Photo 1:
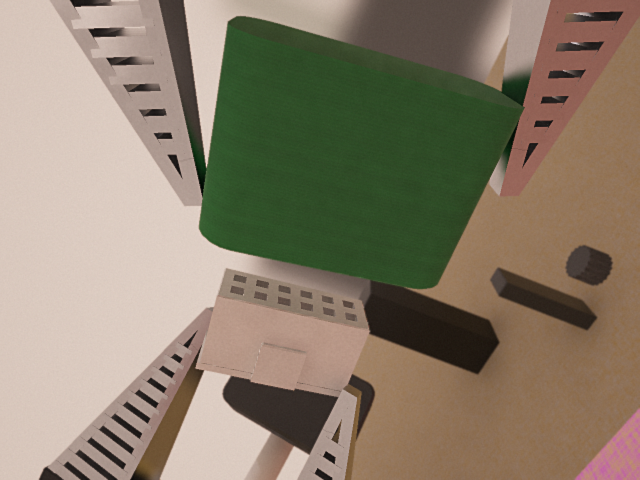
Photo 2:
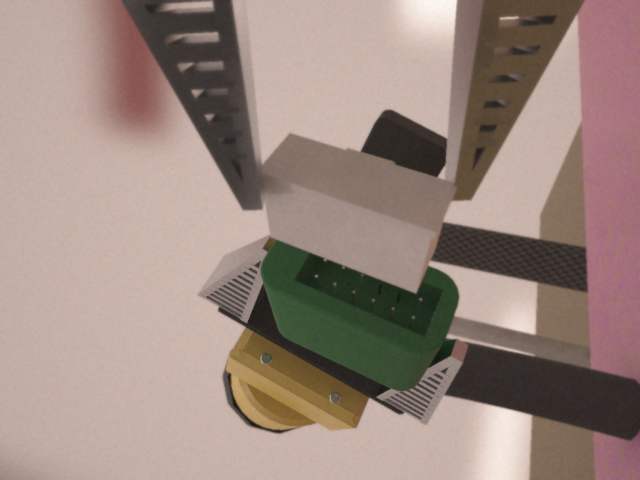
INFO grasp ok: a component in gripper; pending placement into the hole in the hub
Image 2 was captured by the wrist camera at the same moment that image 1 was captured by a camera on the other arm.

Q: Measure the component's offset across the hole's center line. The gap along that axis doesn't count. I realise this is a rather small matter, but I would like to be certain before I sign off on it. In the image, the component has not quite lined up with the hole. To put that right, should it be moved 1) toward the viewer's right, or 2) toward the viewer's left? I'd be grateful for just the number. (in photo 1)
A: 1

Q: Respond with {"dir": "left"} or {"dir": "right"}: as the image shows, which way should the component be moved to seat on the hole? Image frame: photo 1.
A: {"dir": "right"}

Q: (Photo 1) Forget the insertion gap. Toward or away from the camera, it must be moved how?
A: Away from the camera

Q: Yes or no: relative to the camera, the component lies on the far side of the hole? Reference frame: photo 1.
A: No

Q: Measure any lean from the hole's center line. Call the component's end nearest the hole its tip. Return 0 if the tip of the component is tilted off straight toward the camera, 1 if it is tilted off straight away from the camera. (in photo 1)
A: 1

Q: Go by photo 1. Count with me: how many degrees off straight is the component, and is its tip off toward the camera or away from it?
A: 7.8 degrees, away from the camera.

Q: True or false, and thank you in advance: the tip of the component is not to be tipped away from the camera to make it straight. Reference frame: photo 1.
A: True
